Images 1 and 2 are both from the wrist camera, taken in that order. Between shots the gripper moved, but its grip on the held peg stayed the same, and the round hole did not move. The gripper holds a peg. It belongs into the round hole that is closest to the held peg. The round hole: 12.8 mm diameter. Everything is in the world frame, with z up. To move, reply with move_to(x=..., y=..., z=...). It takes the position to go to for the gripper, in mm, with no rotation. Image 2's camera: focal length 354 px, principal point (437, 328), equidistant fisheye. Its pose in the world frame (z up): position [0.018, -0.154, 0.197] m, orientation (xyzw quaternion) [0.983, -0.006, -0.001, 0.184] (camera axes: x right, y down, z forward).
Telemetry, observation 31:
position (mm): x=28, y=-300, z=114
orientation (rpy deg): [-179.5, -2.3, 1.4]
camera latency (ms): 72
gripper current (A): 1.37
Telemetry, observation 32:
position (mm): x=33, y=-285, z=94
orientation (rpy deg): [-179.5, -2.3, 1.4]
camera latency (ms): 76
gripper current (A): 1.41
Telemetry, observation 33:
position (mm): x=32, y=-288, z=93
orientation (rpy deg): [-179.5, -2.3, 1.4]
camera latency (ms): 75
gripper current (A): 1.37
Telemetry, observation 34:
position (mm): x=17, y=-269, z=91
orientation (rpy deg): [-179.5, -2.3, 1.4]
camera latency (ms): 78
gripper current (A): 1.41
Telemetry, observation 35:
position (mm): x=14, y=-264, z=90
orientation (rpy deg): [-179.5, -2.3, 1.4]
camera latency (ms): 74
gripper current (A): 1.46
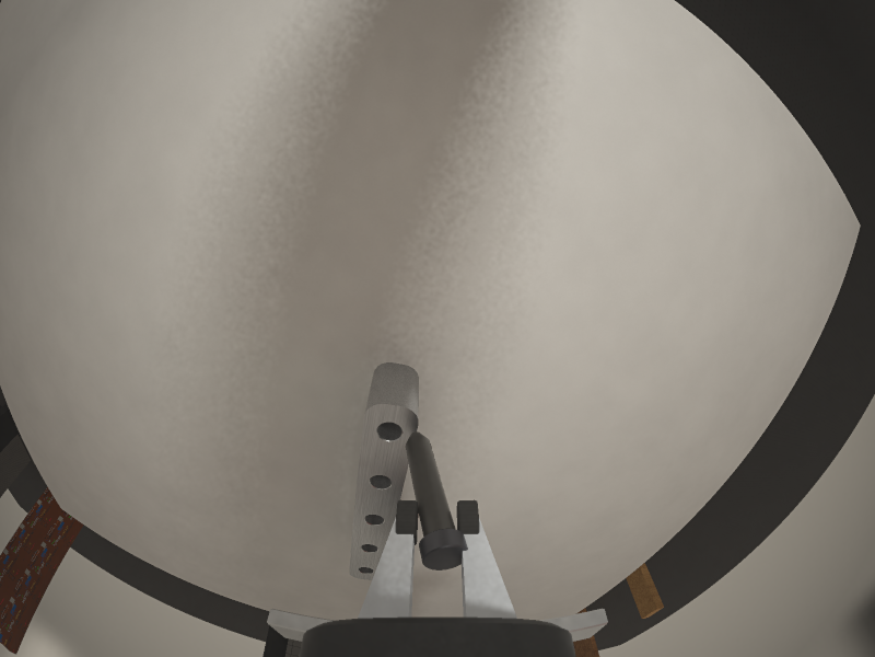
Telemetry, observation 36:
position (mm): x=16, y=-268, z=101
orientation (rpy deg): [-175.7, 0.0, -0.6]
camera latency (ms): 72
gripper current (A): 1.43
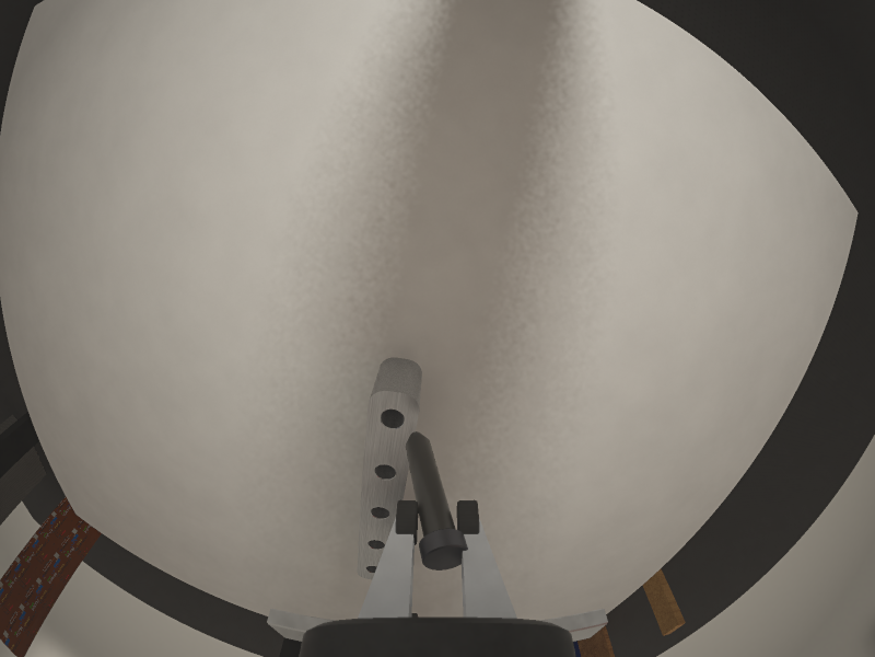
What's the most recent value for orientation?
[-175.7, 0.0, -0.6]

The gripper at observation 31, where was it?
x=28, y=-300, z=114

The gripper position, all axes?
x=16, y=-268, z=101

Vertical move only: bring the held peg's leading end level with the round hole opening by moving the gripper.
move_to(x=16, y=-268, z=87)
